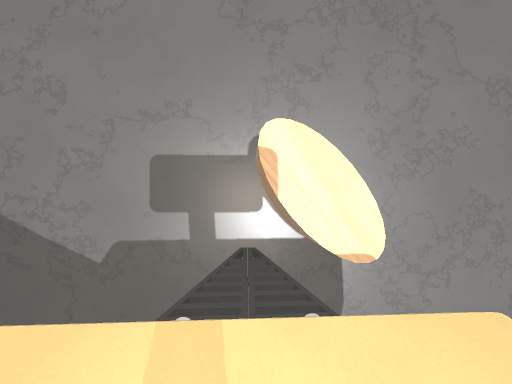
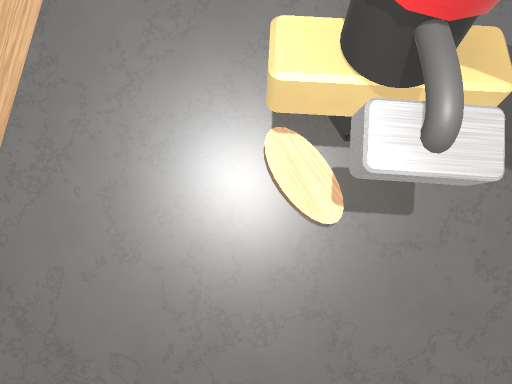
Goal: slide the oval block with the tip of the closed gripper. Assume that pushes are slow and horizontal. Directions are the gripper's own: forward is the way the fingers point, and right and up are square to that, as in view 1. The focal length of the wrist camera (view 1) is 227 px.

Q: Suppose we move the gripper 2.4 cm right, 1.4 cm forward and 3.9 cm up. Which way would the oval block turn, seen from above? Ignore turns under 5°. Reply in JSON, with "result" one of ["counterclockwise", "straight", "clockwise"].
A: {"result": "clockwise"}

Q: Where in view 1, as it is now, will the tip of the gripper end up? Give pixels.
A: (289, 176)

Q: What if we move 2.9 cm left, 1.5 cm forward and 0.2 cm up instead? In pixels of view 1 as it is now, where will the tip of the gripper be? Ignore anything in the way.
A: (199, 235)
